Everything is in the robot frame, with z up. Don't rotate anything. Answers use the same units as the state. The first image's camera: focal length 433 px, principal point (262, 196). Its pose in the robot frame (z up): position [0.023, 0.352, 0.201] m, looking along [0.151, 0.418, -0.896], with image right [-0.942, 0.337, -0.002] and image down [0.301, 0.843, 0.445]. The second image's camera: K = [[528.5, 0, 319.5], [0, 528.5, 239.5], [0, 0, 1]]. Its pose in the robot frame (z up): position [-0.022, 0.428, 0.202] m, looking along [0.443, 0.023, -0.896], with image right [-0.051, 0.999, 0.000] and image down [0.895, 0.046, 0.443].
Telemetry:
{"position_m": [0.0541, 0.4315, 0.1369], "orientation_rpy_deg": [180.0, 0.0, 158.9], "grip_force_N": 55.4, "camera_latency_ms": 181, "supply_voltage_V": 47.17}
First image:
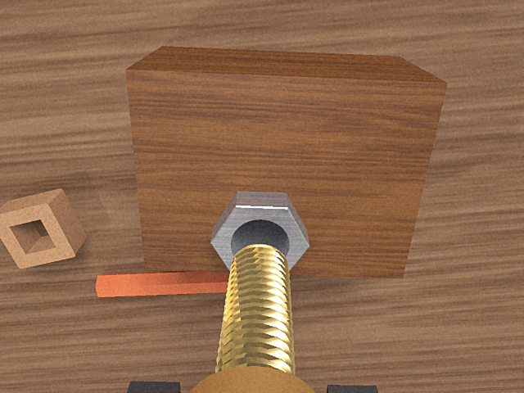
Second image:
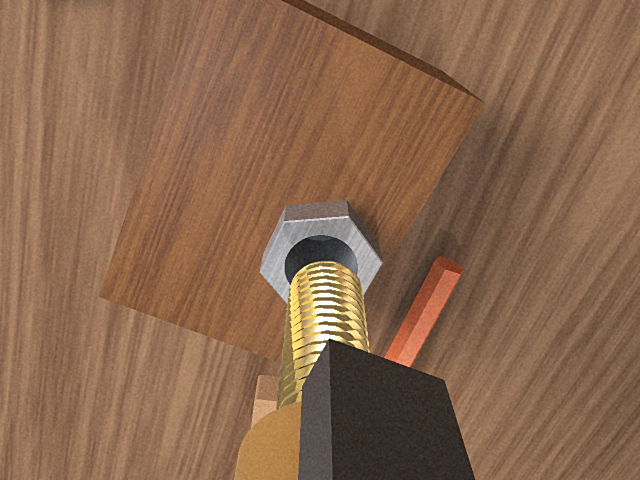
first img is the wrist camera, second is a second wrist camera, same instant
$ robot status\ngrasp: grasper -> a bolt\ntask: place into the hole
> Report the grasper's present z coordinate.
0.1369
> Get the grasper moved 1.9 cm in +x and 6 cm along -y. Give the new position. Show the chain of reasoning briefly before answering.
Now at [0.0541, 0.4315, 0.1369]
Move by [0.0190, -0.0600, 0.0000]
x: 0.0541 + 0.0190 = 0.0731
y: 0.4315 - 0.0600 = 0.3715
z: 0.1369 + 0.0000 = 0.1369
=> [0.0731, 0.3715, 0.1369]
